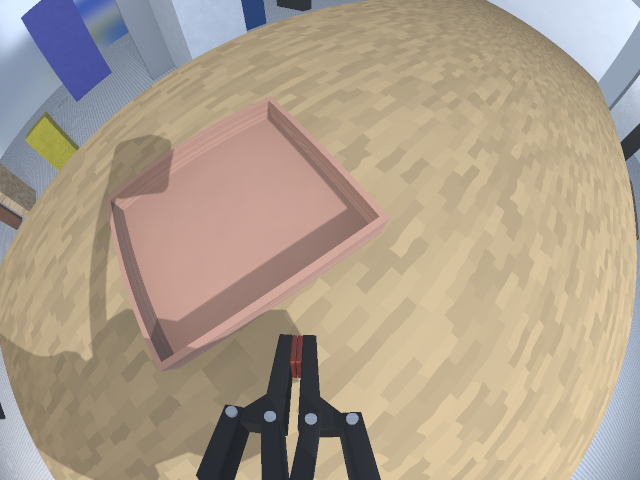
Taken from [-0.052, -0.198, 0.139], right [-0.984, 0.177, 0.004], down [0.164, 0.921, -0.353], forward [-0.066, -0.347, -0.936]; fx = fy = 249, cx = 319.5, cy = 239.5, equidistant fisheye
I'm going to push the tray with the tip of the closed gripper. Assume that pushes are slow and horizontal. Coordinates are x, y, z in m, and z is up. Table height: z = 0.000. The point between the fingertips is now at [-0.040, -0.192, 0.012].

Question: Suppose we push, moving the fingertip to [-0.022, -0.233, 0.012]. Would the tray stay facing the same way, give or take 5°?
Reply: Yes.

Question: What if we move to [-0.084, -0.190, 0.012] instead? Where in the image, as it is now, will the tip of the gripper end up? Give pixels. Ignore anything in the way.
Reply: [384, 332]

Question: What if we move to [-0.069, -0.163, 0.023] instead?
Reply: [370, 392]

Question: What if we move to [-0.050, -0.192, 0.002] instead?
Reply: [317, 340]

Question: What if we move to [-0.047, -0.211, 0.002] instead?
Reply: [305, 308]
